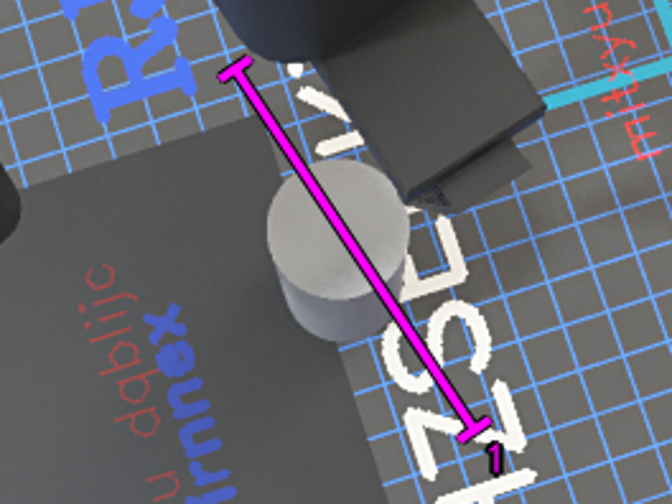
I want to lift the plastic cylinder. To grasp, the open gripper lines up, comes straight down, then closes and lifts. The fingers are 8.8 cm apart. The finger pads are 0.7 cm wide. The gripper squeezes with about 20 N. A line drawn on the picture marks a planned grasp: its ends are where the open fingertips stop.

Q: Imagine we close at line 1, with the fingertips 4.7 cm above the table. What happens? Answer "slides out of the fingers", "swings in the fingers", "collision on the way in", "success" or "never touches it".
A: success
